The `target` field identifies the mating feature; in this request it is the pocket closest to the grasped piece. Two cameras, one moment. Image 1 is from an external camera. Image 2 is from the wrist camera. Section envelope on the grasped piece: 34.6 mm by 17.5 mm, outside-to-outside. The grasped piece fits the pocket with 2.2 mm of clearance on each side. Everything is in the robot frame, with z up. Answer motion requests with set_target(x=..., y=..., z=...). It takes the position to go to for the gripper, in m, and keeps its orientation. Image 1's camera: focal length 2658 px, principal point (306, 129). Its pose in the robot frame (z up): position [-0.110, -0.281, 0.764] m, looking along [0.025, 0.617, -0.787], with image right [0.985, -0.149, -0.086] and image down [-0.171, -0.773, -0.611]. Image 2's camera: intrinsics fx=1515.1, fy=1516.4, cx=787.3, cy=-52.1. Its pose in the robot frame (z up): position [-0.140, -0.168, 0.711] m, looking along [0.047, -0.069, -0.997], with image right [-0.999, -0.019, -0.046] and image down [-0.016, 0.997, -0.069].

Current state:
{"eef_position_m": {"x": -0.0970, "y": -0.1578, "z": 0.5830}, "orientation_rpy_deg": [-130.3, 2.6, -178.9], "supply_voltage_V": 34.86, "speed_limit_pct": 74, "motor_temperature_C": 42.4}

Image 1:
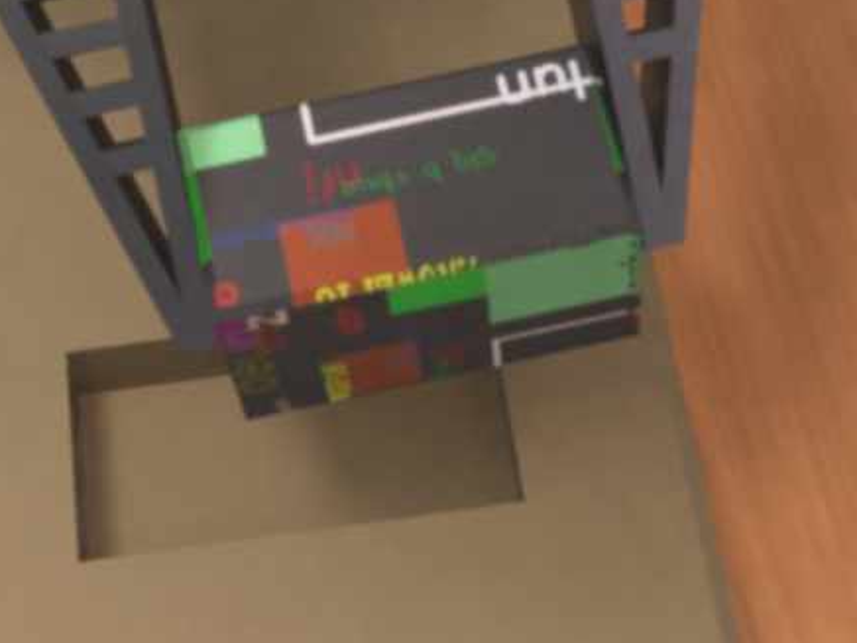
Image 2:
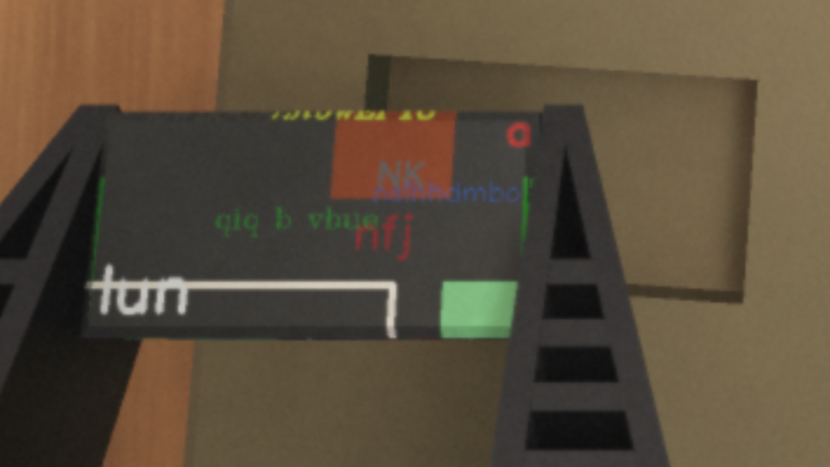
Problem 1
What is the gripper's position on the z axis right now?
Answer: 0.5830 m
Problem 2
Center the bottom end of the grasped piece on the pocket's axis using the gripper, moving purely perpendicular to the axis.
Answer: set_target(x=-0.1105, y=-0.1634, z=0.5830)
